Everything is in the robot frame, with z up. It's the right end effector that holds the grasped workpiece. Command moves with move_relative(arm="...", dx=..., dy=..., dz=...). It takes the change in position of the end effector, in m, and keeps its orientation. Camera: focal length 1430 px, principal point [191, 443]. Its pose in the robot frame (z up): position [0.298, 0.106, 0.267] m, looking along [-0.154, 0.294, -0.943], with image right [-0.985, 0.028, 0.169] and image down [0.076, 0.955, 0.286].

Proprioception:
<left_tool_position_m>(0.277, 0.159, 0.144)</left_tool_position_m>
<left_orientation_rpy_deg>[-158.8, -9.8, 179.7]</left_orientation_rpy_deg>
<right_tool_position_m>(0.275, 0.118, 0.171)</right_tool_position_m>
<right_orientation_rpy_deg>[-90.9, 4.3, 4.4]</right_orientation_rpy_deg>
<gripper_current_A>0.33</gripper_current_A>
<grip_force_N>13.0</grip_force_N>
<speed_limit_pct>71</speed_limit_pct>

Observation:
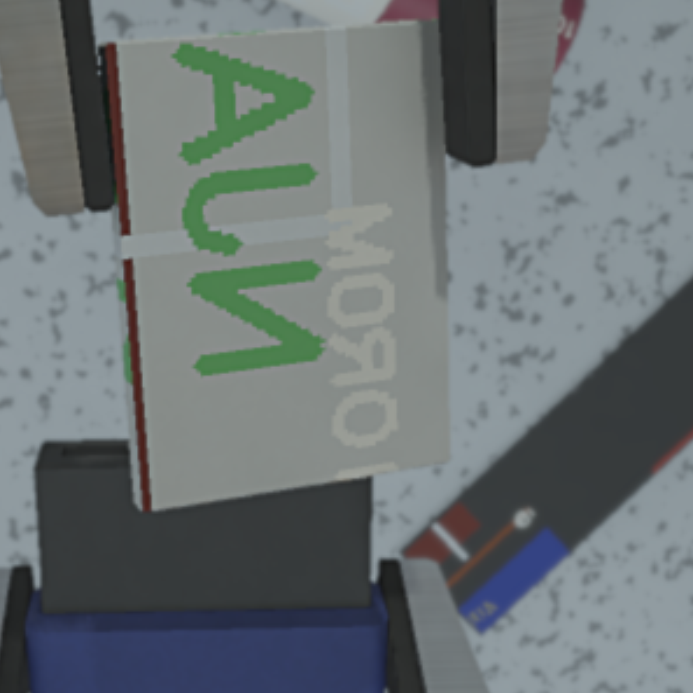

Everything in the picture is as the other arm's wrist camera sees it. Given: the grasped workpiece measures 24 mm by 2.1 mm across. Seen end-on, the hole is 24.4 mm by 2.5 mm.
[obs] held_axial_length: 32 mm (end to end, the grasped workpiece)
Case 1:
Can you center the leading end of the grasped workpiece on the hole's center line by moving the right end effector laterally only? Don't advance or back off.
move_relative(arm="right", dx=0.003, dy=-0.001, dz=-0.020)
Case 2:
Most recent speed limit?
71%
